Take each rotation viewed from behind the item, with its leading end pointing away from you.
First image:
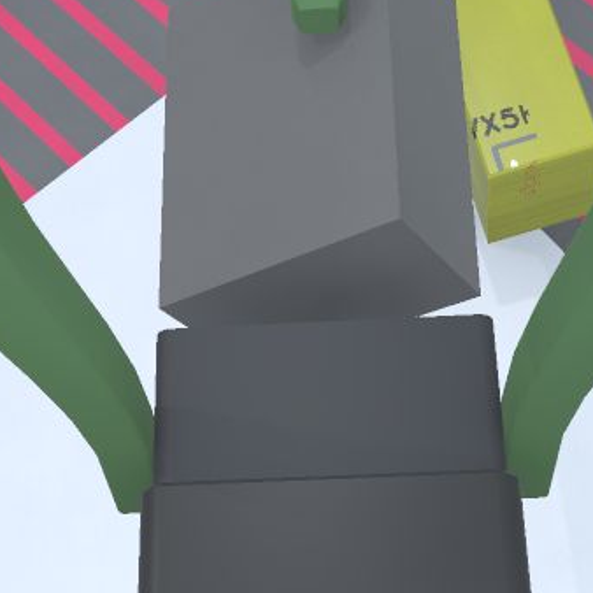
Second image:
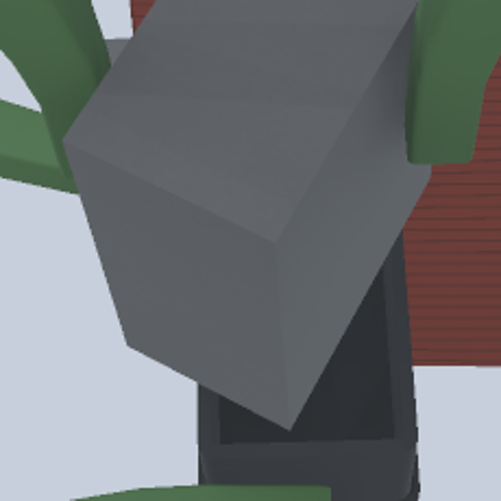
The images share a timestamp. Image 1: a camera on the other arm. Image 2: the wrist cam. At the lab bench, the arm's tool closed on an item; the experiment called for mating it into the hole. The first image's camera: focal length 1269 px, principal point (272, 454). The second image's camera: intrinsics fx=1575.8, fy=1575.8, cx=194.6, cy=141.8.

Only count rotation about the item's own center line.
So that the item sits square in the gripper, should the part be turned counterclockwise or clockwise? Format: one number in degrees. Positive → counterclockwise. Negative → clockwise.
30
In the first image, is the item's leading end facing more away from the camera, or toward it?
toward
